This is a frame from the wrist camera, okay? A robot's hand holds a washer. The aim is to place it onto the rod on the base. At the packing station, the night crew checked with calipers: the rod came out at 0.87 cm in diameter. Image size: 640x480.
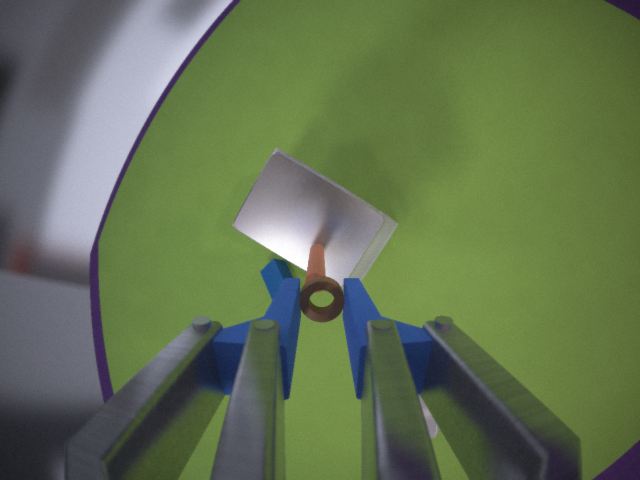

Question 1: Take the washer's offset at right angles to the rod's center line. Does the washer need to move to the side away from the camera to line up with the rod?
No

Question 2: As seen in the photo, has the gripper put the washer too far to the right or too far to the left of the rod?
It has put it too far to the right.

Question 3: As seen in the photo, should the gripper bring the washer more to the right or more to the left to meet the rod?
It should bring it more to the left.
